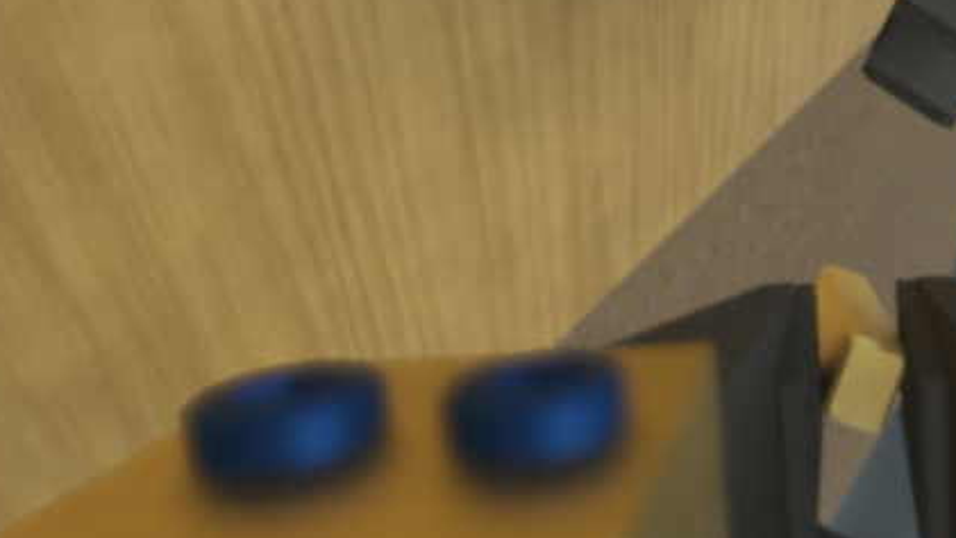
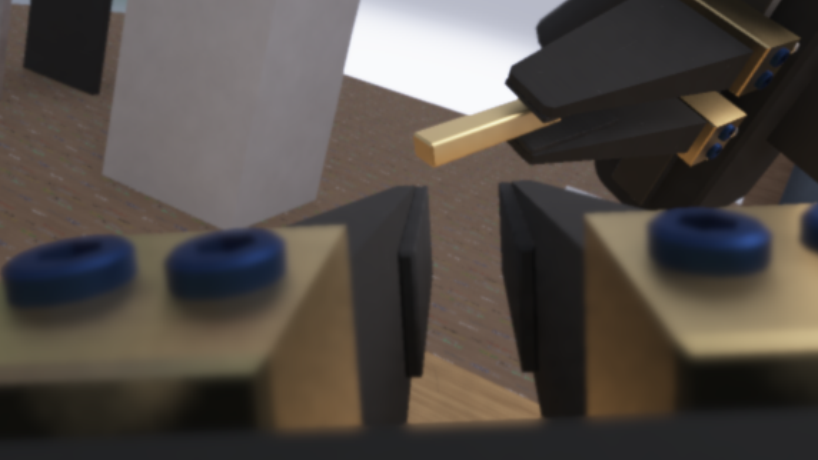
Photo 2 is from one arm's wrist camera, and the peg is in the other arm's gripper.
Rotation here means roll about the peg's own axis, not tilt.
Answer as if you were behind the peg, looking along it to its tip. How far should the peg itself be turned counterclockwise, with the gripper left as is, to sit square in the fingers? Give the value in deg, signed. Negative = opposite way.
23.0

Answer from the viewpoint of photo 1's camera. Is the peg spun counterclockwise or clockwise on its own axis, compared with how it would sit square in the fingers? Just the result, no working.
Clockwise

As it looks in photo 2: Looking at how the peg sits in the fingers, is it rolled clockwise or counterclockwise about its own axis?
Counterclockwise
